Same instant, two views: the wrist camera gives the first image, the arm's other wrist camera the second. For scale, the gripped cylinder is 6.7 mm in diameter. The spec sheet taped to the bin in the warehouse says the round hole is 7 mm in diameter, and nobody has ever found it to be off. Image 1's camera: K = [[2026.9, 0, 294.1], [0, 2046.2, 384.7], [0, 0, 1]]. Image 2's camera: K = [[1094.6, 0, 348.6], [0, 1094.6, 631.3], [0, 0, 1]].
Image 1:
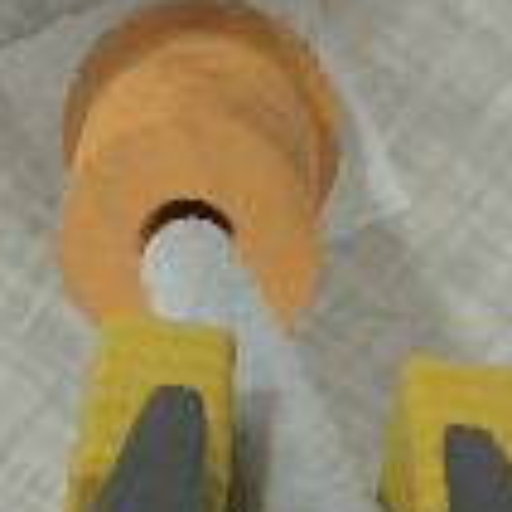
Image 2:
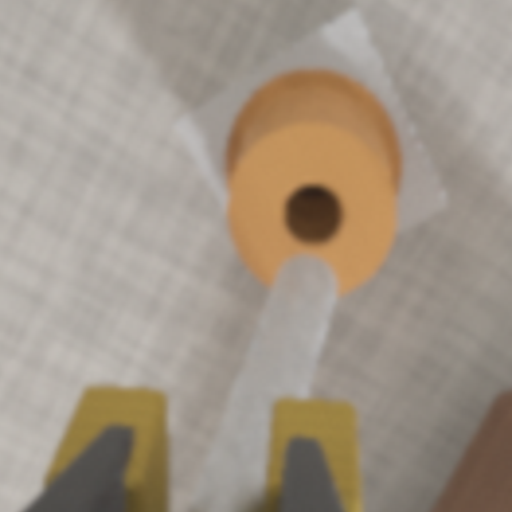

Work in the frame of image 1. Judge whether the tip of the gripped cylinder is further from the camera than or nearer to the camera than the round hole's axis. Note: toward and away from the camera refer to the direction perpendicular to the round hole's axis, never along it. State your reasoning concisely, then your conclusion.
Image 1: tip at (190, 266), round hole at (188, 245)
Image 2: tip at (306, 284), round hole at (312, 215)
Let g be the gap along the axis, d the offset away from image 1's camera, and s the offset to the right in image 1
s ≈ 0.3 mm
In image 1 it looks 1.4 mm out along the axis: 0.38 g + 0.93 d = 1.4
In image 2 it looks 7.0 mm out along the axis: 0.25 g - 0.97 d - 0.01 s = 7.0
Solving: g = 13.1 mm, d = -3.8 mm
Final answer: Nearer

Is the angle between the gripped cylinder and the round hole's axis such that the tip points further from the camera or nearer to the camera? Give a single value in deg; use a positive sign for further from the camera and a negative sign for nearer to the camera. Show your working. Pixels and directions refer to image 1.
Tip at (190, 266)
30 mm back along its center line: (251, 400)
If it were straight, that would be at (165, 479)
The difference has a component of 82.3 px nearer to the camera
At about 16.49 px/mm, that's 82.3 / 16.49 = 5.0 mm
Its rear end leans asin(5.0 / 30) = 10° that way, so its tip points further from the camera
Final answer: 10
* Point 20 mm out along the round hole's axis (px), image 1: (174, 359)
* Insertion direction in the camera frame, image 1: [0.00, -0.44, 0.90]
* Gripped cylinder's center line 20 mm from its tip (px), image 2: (274, 381)
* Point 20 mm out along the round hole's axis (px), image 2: (310, 267)
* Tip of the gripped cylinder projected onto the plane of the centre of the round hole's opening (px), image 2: (308, 248)
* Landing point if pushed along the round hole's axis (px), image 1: (198, 197)

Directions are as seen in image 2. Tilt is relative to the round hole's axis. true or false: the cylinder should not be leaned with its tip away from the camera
false

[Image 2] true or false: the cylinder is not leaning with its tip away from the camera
true
